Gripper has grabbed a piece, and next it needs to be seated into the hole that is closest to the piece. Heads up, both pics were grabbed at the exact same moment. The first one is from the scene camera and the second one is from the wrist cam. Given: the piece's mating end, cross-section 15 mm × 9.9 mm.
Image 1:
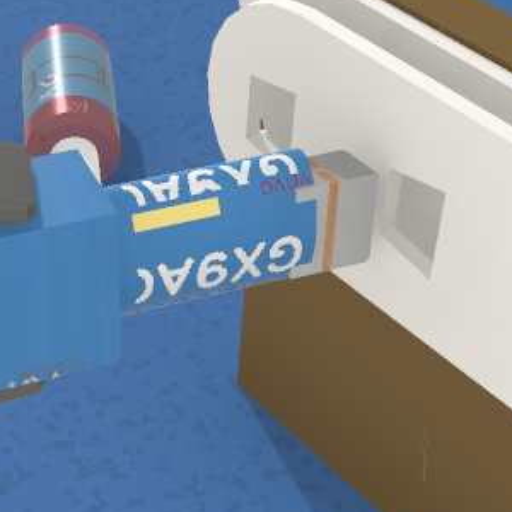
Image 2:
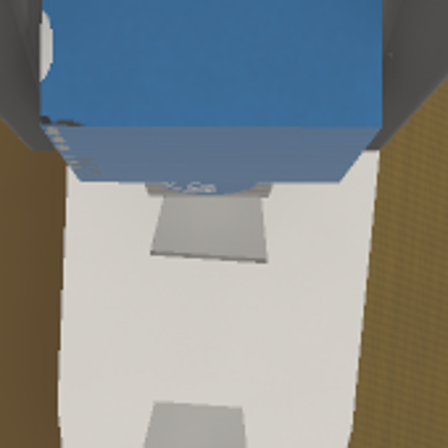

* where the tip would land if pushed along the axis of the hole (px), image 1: (368, 195)
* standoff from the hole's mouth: 2 mm
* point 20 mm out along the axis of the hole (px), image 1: (302, 273)
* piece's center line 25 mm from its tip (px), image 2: (209, 122)

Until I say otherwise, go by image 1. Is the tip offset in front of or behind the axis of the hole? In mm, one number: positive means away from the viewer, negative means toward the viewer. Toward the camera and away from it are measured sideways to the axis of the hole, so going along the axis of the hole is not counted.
6
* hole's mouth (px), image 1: (410, 219)
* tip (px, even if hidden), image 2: (209, 158)
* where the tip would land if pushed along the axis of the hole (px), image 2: (209, 156)

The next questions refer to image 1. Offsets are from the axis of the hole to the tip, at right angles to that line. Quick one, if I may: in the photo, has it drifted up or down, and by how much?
Up, 6 mm

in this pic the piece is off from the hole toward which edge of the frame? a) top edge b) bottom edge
a

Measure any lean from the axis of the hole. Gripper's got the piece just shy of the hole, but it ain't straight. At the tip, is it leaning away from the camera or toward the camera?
Toward

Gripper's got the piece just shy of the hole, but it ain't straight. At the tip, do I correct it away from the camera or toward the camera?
Away
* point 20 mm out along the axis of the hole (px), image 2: (207, 252)

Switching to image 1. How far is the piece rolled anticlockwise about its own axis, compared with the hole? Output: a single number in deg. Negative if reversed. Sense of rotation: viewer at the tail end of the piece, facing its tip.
3.8

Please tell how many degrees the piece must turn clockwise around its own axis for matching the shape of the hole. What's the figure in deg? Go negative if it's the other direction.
3.8
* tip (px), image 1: (358, 199)
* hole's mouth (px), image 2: (211, 220)
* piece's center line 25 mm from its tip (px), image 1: (196, 234)
